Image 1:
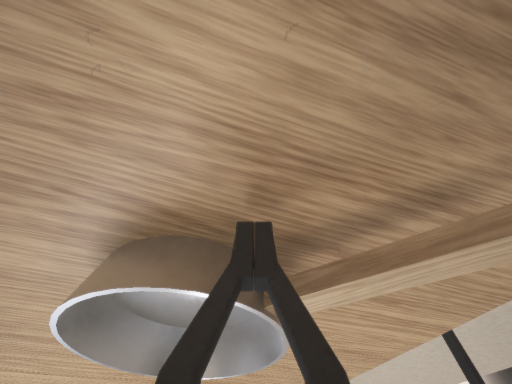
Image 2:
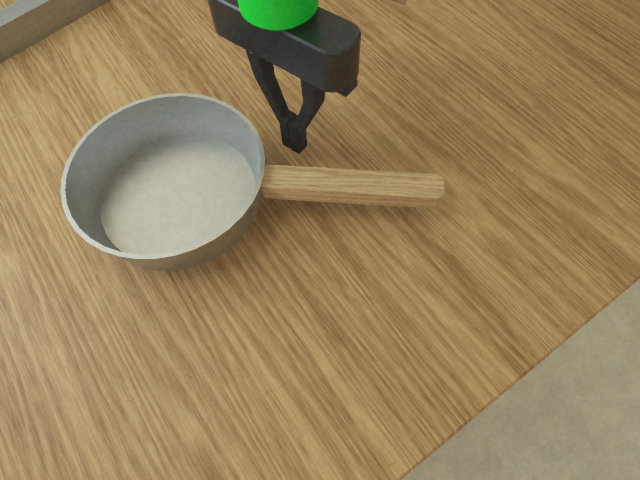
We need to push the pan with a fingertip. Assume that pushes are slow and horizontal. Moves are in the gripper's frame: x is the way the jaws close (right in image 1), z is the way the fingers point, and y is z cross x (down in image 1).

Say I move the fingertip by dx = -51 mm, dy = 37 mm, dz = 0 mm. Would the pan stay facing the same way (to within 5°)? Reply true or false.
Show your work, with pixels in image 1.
The push goes from [254, 228] to [173, 268].
In image 1, it goes mostly left.
The center of mass is at [196, 304].
The push's line passes above the center of mass.
Pushing left, above the center of mass, turns it counterclockwise.
Answer: false

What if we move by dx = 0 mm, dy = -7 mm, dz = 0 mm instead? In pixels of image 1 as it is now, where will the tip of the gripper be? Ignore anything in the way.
[254, 219]

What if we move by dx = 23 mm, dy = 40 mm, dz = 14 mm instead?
[287, 253]

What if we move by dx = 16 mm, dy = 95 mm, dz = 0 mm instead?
[273, 311]

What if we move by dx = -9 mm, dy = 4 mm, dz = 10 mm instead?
[239, 220]
